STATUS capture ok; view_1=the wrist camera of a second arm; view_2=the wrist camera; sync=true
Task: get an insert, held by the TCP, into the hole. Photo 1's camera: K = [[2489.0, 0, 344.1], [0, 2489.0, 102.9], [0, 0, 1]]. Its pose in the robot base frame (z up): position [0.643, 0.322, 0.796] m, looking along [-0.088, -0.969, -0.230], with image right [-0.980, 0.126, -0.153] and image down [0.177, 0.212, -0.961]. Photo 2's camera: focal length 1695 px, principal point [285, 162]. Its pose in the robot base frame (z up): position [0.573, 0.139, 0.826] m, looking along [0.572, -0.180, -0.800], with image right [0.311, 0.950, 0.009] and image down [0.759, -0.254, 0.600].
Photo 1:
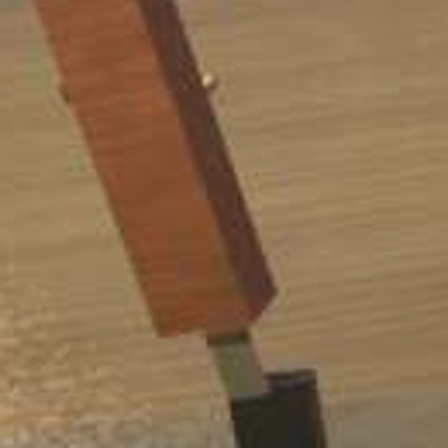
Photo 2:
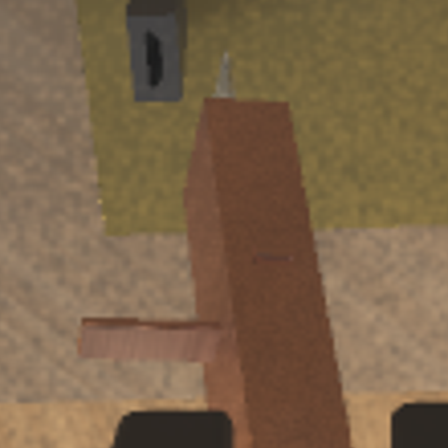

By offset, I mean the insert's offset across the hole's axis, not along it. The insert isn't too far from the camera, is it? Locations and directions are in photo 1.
No, it isn't.
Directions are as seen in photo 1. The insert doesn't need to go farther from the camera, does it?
Yes, it does.
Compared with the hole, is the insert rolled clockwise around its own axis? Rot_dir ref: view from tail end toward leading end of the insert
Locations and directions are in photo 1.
Yes
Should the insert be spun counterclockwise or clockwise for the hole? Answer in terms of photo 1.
Counterclockwise
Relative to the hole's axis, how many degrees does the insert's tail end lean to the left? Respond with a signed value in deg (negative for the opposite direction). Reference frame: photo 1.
9
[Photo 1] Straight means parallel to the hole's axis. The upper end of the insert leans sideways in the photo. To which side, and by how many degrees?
Left, 9°
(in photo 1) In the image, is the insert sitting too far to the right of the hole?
No
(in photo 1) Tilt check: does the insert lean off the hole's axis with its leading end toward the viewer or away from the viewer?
Away
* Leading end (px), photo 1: [247, 396]
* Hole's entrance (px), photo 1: [270, 378]
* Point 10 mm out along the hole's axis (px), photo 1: [252, 273]
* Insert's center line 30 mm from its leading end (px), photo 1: [135, 86]
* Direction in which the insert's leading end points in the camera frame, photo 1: [0.30, 0.90, 0.31]
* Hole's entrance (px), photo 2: [154, 59]
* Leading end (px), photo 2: [223, 72]
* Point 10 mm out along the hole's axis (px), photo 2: [146, 140]
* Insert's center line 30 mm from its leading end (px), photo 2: [272, 400]
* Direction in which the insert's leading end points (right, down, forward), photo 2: [-0.12, -0.70, 0.71]
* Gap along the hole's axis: 0.3 mm
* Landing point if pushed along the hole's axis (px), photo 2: [223, 69]
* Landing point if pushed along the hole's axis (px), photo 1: [248, 400]
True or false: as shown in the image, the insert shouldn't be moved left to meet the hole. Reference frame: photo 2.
False
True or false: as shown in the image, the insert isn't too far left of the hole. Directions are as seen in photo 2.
True
